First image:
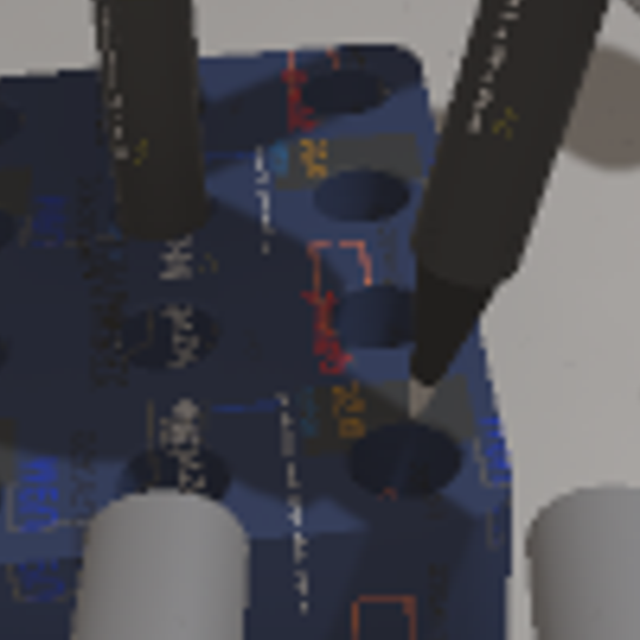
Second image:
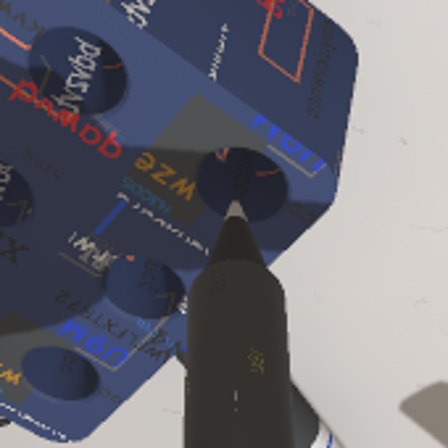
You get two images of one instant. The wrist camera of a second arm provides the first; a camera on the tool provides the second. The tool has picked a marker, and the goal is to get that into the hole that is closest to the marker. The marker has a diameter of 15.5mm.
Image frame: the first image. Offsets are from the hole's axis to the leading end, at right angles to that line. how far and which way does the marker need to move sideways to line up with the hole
1.7 mm left
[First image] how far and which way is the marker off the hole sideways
1.7 mm right
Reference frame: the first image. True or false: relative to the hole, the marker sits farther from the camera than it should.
True
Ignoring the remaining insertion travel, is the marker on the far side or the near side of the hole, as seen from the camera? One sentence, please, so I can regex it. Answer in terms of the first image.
It is on the far side.
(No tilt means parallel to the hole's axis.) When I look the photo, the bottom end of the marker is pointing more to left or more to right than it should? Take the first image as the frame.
left
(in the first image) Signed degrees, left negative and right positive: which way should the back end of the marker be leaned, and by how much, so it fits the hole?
-14°
